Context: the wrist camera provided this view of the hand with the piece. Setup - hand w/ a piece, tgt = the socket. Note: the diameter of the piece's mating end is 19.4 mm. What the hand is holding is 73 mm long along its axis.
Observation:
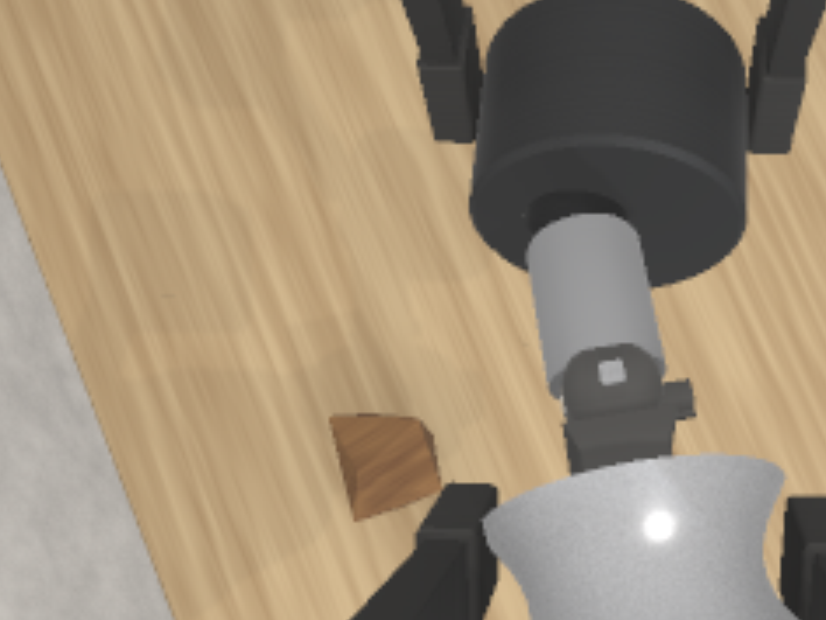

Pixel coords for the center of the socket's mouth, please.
(577, 221)
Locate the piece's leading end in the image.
(582, 244)
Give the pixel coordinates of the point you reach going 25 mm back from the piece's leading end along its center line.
(607, 377)
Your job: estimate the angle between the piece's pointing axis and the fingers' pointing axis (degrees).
54.4°
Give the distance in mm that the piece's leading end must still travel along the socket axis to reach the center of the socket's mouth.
15.8 mm
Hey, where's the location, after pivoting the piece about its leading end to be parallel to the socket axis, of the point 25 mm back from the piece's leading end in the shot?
(573, 379)
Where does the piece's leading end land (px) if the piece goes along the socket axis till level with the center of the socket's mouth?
(587, 166)
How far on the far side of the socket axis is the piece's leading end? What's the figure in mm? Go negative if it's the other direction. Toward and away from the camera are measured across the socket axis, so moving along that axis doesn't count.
-17.7
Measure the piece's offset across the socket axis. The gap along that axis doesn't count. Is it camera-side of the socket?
Yes.
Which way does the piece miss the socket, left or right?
right
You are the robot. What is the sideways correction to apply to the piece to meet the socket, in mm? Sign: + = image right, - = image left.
-1.2 mm
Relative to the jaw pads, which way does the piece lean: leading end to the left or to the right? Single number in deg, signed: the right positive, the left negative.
-12.5
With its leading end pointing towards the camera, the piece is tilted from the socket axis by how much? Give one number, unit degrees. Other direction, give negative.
-1.4
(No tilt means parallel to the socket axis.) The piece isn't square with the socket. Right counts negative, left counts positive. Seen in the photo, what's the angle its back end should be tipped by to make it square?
12.4°
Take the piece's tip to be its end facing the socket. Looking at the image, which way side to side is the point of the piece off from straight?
Left
